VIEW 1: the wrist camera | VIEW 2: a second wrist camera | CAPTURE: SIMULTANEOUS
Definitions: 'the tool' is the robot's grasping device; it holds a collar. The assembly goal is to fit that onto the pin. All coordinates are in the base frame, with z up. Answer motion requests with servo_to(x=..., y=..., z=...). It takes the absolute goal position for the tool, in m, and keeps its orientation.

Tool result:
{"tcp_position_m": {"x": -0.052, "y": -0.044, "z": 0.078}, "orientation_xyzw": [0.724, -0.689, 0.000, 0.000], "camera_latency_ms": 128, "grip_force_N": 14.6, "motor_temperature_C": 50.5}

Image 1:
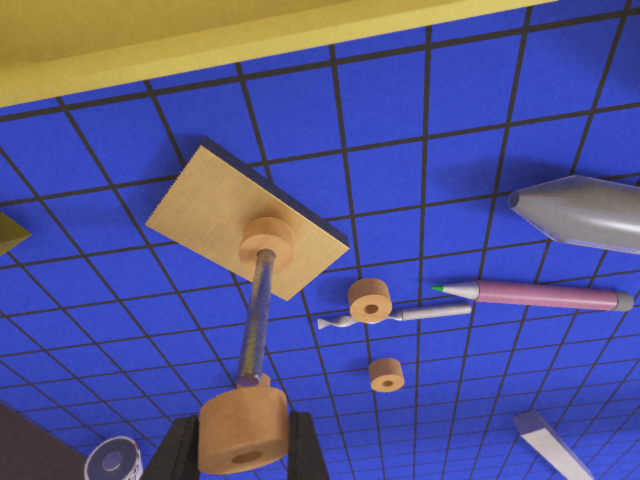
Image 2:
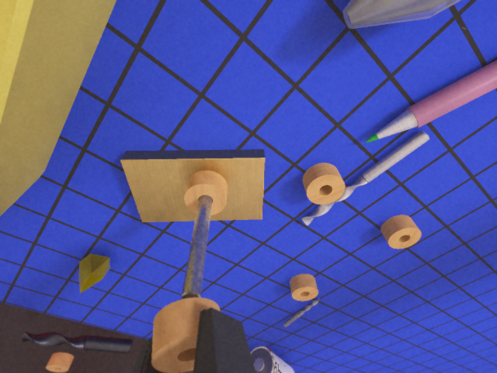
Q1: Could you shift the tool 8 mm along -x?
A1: servo_to(x=-0.060, y=-0.044, z=0.078)
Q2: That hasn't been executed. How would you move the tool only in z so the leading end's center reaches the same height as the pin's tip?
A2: servo_to(x=-0.052, y=-0.044, z=0.072)
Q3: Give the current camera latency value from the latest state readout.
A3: 128 ms
